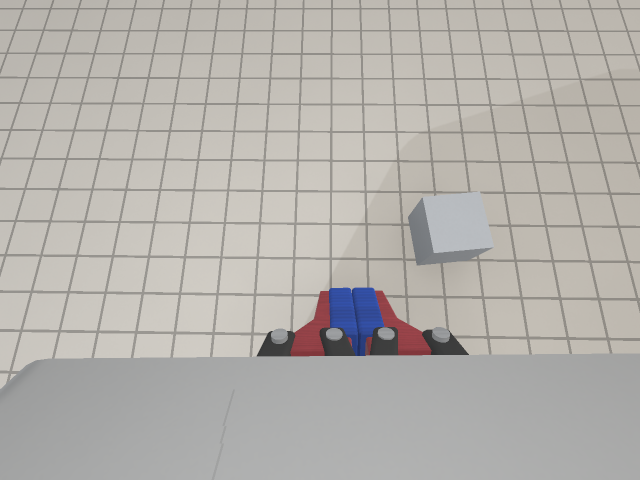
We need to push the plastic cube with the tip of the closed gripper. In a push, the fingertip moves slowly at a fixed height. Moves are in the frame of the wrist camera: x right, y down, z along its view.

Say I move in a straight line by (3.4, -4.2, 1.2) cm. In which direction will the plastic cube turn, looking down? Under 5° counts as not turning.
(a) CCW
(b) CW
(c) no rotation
b

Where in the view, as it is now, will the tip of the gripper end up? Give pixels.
(434, 193)

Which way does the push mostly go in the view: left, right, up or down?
up

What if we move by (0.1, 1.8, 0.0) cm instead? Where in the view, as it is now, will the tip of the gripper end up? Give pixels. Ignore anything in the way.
(352, 355)
